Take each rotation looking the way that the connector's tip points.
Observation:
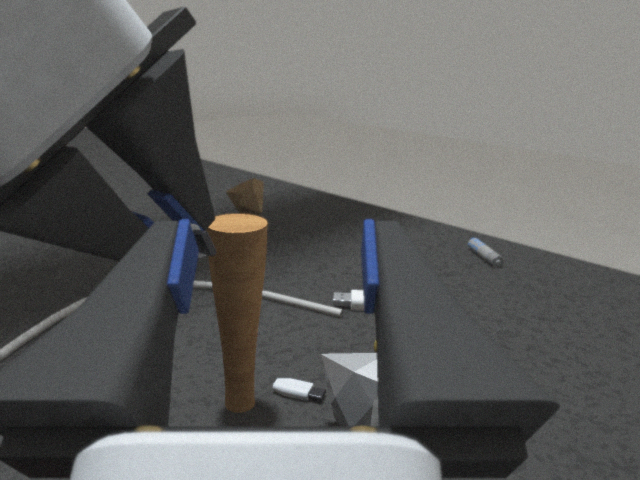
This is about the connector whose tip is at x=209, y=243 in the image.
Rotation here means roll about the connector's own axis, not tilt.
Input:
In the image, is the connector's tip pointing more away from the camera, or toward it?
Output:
toward
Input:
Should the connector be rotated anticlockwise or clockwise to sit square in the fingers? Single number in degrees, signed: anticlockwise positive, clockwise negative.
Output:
-19
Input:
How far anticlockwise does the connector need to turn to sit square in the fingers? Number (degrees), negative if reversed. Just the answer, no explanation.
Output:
-19
